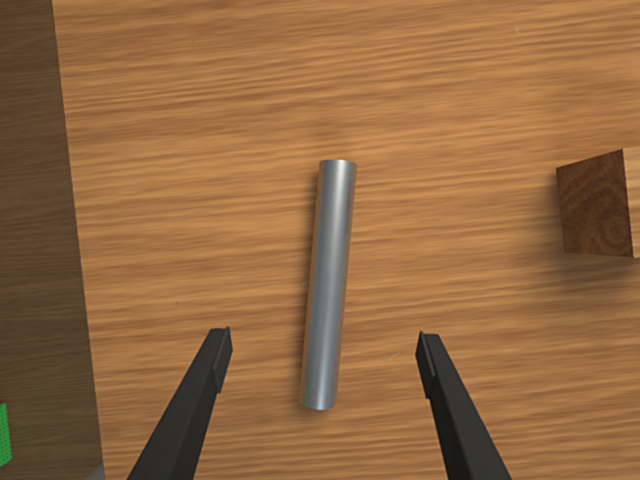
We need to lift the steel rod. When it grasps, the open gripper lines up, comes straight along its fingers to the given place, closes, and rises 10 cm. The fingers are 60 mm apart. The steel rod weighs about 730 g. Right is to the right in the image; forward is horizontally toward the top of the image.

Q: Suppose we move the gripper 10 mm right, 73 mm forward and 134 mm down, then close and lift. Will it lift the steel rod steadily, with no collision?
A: No

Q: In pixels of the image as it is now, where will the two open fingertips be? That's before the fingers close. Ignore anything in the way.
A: (295, 175) and (383, 177)
